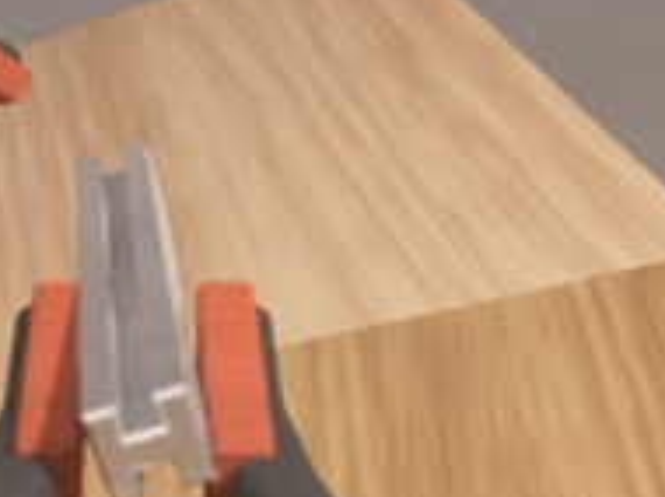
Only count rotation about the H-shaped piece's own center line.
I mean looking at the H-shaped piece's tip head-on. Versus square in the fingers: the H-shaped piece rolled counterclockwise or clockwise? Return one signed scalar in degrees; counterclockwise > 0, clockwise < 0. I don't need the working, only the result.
-17.5

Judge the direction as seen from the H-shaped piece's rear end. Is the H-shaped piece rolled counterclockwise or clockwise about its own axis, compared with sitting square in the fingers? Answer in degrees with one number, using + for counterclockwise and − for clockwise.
17.5
